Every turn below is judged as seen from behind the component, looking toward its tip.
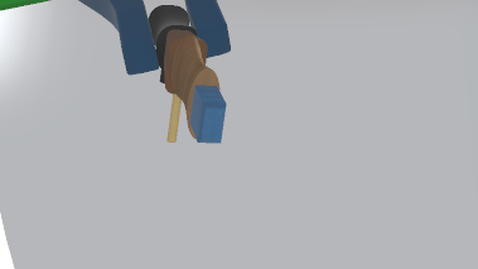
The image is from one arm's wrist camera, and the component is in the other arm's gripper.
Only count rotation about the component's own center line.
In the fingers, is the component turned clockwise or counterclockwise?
Counterclockwise
